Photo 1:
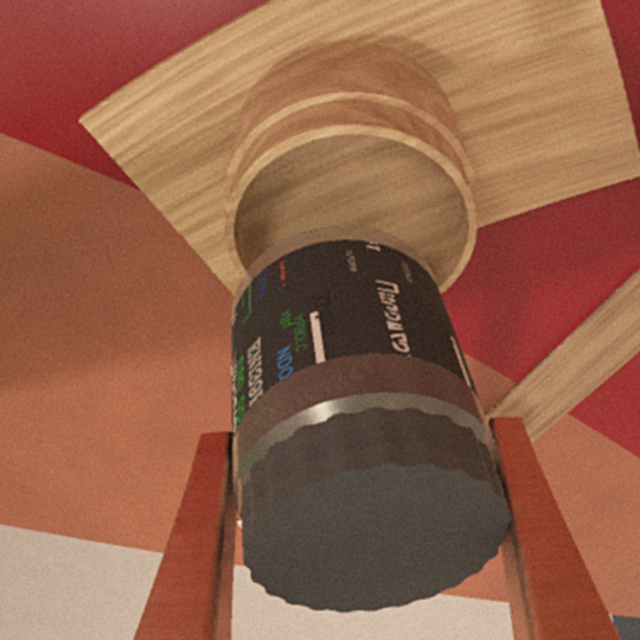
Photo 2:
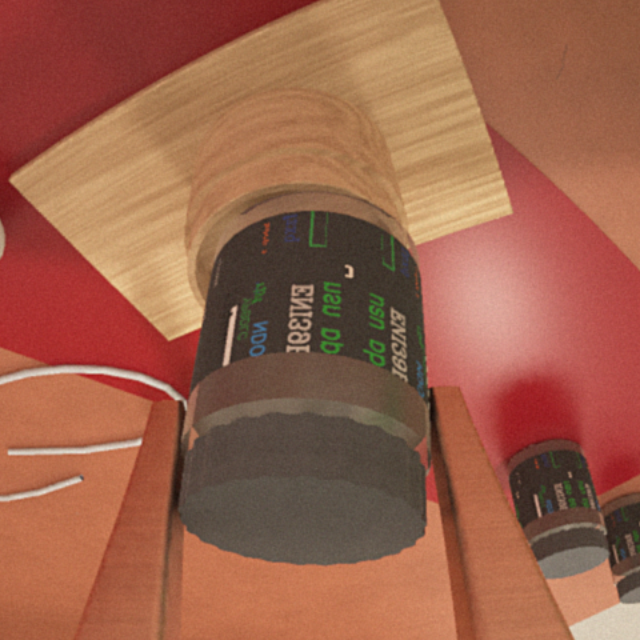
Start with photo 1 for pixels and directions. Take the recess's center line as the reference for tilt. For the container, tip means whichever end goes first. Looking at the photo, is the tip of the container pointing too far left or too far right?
It's pointing too far left.
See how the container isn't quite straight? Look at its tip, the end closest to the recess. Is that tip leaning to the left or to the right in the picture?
Left
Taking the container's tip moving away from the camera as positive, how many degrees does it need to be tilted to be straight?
-5.0°
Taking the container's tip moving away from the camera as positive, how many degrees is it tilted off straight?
5.0°
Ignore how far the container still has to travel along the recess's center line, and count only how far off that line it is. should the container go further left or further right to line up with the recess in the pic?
further right
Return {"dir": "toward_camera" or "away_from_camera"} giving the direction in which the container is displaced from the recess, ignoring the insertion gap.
{"dir": "away_from_camera"}
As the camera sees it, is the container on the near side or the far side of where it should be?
the far side
